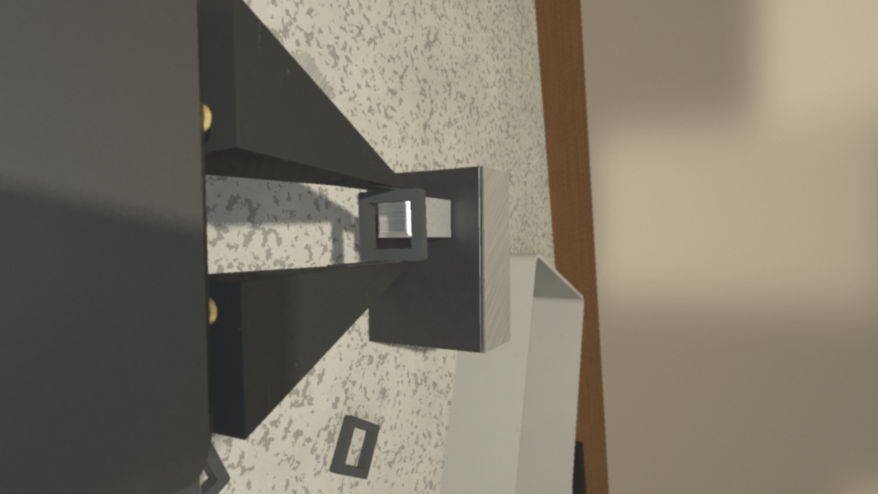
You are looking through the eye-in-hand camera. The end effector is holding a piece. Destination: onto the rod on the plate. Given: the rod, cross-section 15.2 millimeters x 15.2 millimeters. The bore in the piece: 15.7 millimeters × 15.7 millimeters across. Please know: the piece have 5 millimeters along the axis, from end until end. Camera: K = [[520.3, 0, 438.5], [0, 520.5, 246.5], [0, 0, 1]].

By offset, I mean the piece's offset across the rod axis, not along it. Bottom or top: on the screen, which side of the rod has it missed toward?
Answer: bottom
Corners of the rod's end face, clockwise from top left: (379,202), (405,200), (405,231), (379,232)
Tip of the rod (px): (392,216)
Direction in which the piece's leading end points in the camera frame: [0.39, -0.04, 0.92]

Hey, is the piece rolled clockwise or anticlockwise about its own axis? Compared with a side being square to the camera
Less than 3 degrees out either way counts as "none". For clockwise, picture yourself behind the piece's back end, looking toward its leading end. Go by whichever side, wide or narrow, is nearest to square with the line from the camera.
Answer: none
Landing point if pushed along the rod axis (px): (413,226)

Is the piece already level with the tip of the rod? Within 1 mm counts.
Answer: No

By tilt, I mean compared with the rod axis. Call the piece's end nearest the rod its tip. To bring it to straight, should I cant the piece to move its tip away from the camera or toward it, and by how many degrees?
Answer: Tip toward the camera, 5°

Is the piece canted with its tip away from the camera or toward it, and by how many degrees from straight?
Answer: Tip away from the camera, 5°
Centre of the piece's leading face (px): (395,225)

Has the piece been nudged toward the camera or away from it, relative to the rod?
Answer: Toward it

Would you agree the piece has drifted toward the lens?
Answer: Yes

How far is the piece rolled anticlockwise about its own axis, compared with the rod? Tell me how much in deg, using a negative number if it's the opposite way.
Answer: 1
